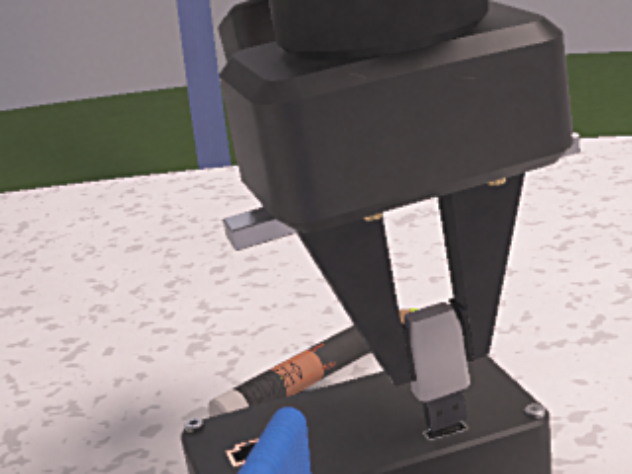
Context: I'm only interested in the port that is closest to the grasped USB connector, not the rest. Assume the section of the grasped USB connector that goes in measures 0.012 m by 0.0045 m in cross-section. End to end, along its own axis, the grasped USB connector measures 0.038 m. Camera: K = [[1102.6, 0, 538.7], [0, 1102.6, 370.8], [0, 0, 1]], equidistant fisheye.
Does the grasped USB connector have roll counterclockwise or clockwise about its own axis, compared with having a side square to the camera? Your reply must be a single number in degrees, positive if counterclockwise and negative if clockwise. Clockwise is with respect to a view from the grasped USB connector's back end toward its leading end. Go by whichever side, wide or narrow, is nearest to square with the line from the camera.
18

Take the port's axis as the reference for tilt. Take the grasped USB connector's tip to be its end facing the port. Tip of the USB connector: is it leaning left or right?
Right.

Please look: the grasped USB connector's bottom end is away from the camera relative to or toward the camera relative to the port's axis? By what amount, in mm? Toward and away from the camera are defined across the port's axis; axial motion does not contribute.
toward, 1.9 mm

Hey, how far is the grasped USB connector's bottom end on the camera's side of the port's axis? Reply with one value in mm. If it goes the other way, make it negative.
1.9

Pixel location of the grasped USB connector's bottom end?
(447, 422)

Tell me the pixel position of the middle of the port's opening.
(445, 430)

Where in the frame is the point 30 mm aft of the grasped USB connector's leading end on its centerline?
(432, 335)

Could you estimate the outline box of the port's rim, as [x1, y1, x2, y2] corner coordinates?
[424, 421, 467, 439]

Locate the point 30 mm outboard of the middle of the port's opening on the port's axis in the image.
(437, 342)

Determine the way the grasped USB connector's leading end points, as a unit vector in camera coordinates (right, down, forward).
[0.10, 0.86, 0.50]

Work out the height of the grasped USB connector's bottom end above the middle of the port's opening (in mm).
3.8 mm

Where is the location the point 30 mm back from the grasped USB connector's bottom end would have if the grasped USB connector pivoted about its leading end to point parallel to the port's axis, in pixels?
(439, 333)

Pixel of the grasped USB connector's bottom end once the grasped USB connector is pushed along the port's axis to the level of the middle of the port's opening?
(448, 433)

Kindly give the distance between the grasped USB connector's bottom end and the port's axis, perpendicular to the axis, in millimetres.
2.0 mm
